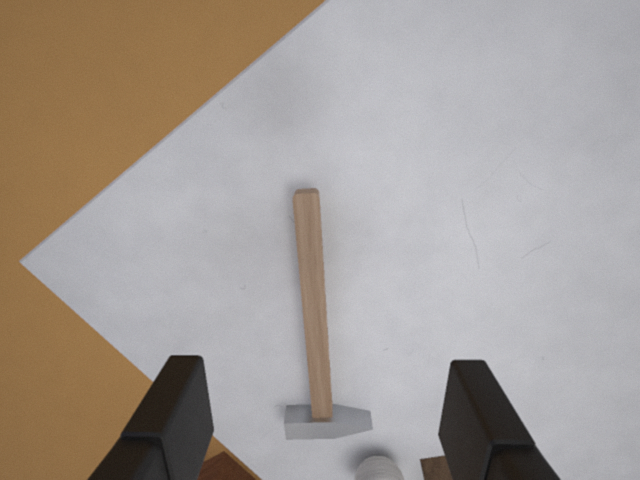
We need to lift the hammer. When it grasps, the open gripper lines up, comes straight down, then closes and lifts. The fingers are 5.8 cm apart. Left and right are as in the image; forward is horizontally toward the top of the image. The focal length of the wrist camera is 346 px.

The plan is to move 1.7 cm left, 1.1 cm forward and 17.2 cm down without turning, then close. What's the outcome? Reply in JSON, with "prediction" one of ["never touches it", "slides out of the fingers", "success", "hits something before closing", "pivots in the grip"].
{"prediction": "pivots in the grip"}
